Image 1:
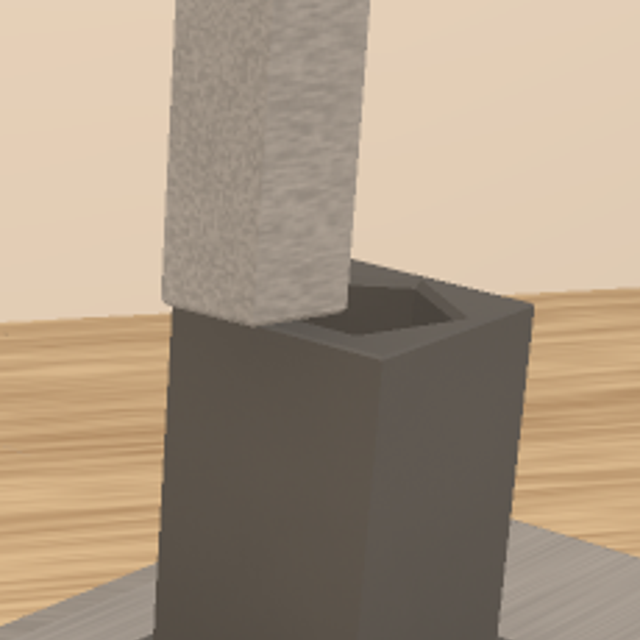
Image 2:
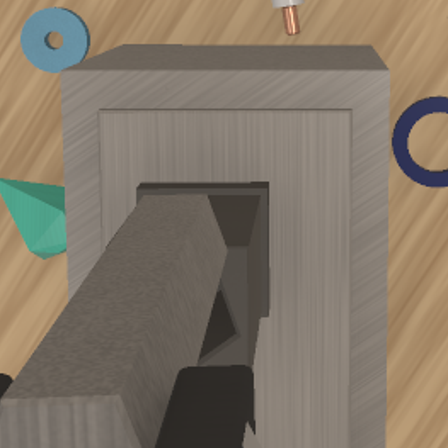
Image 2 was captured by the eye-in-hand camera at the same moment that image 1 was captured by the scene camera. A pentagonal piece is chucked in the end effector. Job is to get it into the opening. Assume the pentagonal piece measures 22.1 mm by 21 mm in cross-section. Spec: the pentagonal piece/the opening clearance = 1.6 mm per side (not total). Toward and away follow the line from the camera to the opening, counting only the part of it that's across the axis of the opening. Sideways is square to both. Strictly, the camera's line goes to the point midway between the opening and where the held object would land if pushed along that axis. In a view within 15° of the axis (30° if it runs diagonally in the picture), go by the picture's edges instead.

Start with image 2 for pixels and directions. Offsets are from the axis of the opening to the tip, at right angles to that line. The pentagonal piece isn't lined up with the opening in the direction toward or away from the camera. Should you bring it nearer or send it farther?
Farther
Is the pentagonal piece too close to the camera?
Yes.
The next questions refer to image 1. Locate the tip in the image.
(253, 301)
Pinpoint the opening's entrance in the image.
(354, 301)
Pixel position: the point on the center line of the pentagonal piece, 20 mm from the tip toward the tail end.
(263, 137)
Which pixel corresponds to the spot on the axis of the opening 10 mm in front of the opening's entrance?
(361, 224)
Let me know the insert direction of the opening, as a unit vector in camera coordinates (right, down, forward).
[-0.03, 0.91, 0.41]
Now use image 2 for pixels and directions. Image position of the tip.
(177, 235)
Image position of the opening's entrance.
(178, 318)
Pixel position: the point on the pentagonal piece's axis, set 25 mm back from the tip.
(159, 272)
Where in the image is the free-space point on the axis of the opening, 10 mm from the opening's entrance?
(172, 335)
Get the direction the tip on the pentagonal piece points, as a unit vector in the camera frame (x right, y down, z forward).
[-0.06, -0.13, 0.99]
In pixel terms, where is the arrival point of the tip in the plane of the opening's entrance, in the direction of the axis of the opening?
(179, 230)
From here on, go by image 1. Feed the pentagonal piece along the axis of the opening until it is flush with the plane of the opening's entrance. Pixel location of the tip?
(251, 333)
